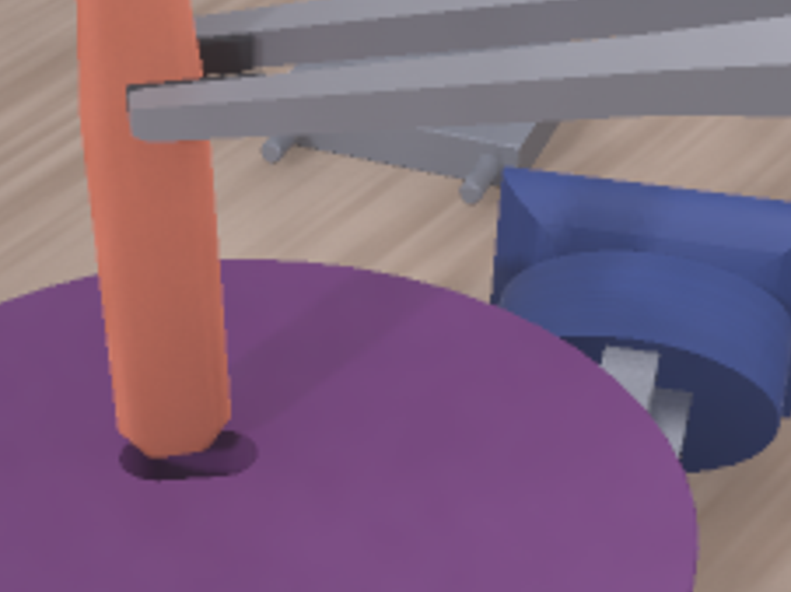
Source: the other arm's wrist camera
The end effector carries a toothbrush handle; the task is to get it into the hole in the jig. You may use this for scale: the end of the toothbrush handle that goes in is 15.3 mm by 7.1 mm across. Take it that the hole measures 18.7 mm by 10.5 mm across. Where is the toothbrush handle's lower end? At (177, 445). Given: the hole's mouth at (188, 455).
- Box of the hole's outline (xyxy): [119, 430, 257, 480]
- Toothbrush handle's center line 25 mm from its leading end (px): (159, 274)
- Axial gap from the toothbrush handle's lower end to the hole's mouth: 0.0003 m
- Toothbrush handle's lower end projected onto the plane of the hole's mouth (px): (177, 447)

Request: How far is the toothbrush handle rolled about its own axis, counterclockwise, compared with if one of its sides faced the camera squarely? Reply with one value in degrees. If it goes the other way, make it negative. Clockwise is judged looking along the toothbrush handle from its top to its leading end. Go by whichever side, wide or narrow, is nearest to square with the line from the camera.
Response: +5

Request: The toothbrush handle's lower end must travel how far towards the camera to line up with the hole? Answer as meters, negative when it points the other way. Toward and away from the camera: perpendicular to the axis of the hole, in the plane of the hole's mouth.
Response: +0.0017

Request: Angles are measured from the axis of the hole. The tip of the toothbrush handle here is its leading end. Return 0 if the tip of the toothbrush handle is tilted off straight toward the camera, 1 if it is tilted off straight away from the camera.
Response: 0

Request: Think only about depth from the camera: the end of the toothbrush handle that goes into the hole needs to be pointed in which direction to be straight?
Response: Away from the camera

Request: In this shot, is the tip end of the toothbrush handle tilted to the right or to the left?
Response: It's tilted to the right.

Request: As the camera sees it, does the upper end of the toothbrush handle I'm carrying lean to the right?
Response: No
